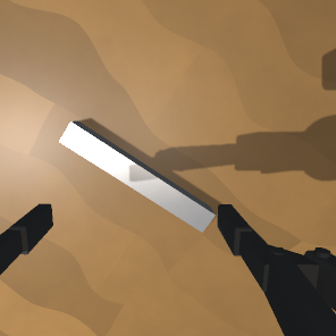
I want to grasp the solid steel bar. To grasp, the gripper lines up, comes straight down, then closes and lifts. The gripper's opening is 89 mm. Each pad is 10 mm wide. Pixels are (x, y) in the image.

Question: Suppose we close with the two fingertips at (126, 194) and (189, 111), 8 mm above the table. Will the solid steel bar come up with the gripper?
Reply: Yes
